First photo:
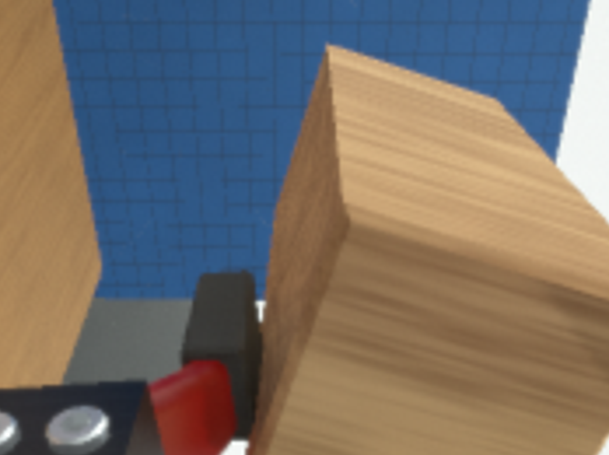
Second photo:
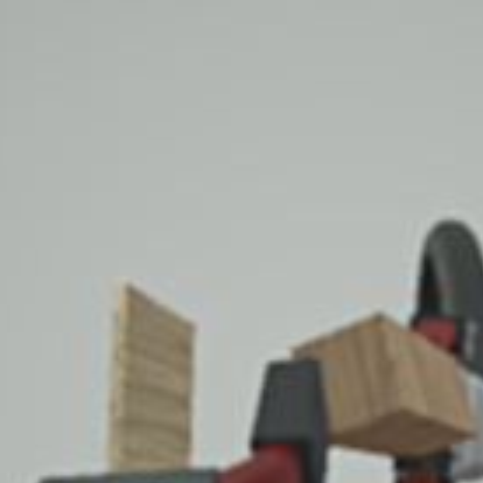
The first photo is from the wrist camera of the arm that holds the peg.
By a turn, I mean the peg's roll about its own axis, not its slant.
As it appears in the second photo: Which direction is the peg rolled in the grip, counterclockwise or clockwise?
Counterclockwise
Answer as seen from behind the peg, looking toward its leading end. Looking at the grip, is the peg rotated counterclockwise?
No
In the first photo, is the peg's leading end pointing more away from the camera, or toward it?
Away
